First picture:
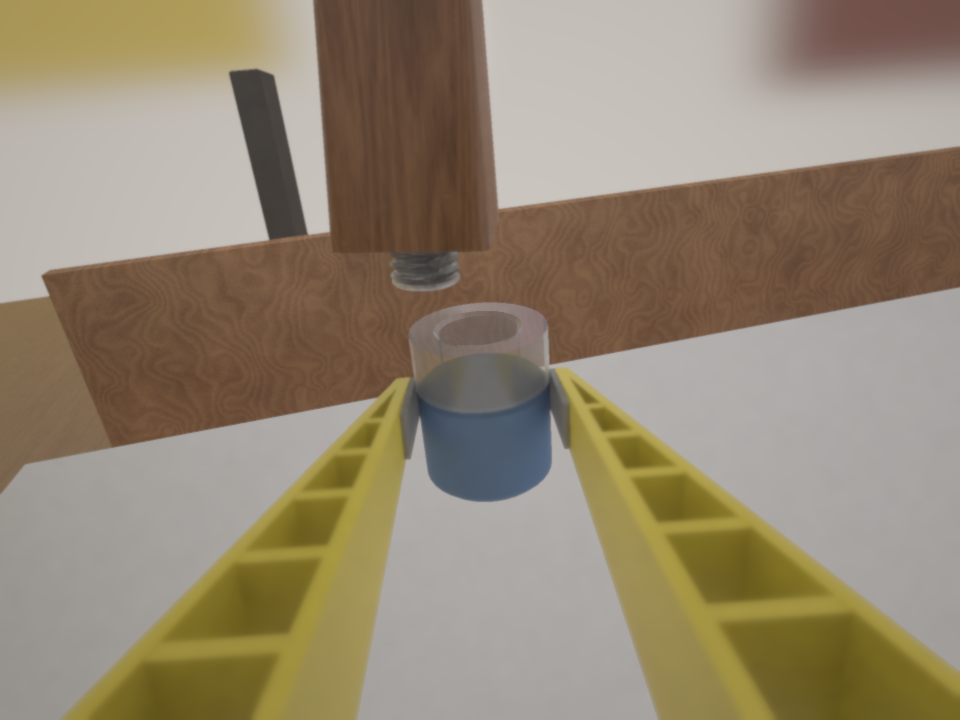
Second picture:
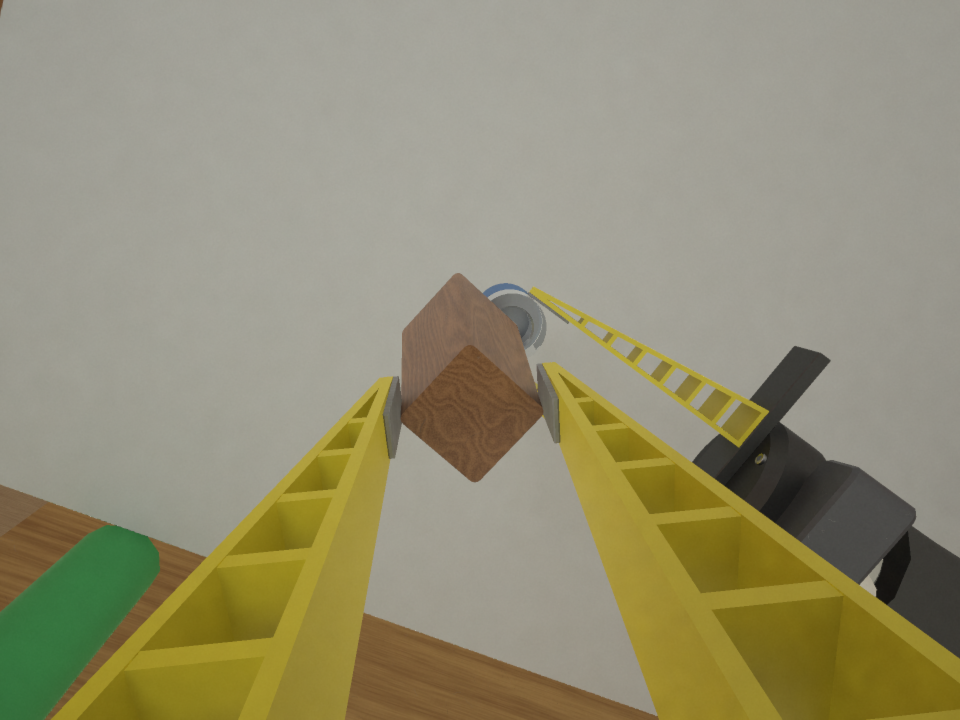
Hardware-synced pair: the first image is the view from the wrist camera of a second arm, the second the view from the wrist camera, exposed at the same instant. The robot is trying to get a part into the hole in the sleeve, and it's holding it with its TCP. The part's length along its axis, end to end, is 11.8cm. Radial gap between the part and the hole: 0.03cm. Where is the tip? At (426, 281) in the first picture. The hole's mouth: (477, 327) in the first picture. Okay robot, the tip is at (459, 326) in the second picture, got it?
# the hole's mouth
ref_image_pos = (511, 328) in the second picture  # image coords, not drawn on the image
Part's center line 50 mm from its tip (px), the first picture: (407, 34)
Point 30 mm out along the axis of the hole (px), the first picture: (464, 176)
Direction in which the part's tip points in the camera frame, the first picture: [0.03, 0.91, 0.40]
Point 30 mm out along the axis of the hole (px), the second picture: (519, 344)
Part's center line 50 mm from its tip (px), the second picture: (463, 350)
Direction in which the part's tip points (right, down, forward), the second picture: [-0.07, -0.19, 0.98]
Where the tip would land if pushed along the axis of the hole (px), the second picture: (459, 324)
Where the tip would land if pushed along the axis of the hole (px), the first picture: (428, 301)
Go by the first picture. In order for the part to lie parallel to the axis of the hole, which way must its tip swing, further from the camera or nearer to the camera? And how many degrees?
Further, 1°
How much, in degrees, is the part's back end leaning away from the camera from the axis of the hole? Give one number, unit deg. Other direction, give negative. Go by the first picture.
1
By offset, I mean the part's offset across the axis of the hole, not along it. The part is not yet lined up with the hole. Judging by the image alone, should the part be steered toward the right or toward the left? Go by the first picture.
Toward the right
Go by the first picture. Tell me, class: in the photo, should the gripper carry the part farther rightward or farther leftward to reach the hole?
It should carry it farther rightward.
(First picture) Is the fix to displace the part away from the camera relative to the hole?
No
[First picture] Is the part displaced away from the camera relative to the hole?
Yes
